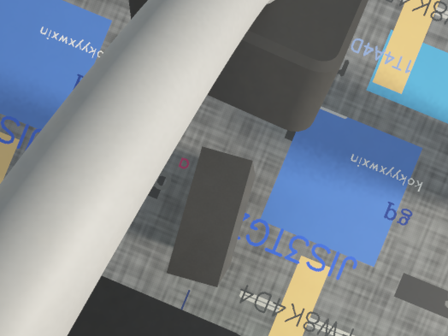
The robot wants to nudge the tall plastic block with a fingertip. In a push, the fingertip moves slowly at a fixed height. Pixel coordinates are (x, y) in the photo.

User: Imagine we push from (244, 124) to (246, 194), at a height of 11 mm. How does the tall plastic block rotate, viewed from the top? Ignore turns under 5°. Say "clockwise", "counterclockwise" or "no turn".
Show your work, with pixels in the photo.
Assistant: In the photo, it goes mostly down.
The center of mass is at (218, 215). Projected to the push's height, it's at (223, 215).
The push's line passes right of the center of mass.
Pushing down, right of the center of mass, turns it clockwise.
Answer: clockwise
